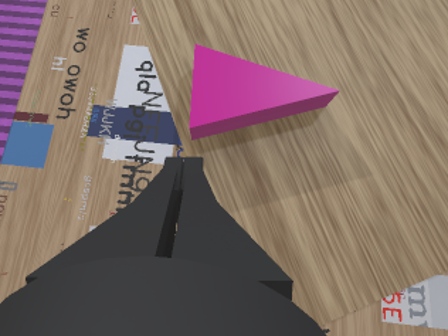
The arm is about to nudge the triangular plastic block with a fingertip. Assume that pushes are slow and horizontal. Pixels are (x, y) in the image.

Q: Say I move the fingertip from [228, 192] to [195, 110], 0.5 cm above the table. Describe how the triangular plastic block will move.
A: It slides, and turns clockwise by about 25° (seen from above).
